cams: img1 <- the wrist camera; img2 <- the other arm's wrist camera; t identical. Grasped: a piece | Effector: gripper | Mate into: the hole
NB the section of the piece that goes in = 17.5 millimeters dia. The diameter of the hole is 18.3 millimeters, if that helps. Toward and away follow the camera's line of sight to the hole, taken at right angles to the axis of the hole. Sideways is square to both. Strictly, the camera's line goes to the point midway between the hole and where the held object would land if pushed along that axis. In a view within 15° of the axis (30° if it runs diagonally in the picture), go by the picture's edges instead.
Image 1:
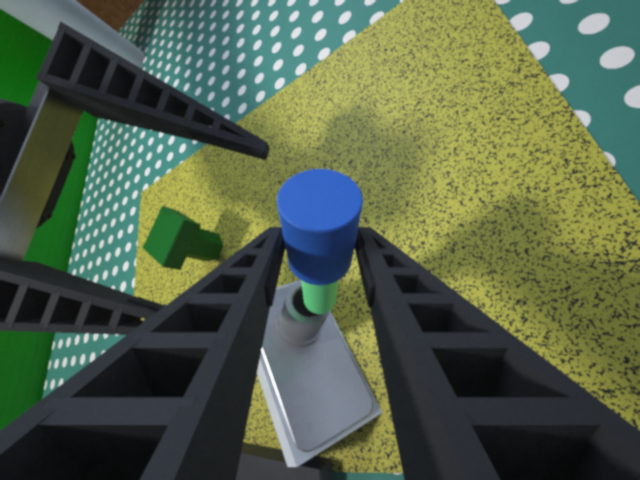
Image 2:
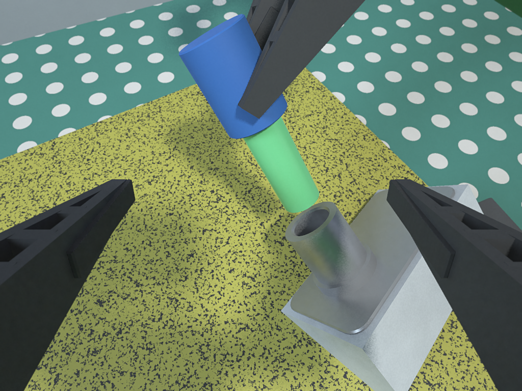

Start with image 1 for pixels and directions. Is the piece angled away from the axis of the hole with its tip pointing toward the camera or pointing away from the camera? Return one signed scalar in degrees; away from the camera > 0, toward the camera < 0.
9
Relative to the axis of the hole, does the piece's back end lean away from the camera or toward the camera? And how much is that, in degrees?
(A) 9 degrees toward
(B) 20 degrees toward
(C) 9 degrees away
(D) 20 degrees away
A
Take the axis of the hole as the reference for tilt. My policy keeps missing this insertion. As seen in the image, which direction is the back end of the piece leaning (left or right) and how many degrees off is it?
Left, 10 degrees
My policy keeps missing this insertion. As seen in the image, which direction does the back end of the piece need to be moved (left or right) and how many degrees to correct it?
Right, 10 degrees
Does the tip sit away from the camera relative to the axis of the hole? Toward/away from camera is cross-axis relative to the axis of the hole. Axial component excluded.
no
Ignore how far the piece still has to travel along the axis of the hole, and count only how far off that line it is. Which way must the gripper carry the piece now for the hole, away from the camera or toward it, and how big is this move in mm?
Away from the camera, 1.0 mm.
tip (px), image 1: (319, 298)
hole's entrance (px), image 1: (309, 300)
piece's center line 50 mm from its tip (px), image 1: (319, 247)
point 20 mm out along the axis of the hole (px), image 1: (316, 283)
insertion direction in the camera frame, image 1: [-0.22, 0.62, 0.76]
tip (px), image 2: (301, 199)
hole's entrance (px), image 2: (310, 220)
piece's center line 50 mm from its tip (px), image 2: (249, 105)
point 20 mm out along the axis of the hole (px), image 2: (285, 187)
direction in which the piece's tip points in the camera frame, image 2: [0.46, 0.73, 0.51]
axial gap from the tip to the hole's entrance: 9.4 mm
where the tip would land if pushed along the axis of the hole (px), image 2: (312, 214)
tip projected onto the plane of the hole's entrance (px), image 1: (316, 305)
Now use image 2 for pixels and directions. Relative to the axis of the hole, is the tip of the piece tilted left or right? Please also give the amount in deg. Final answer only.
left, 5 degrees
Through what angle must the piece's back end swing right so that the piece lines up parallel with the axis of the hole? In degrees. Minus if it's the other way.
-5
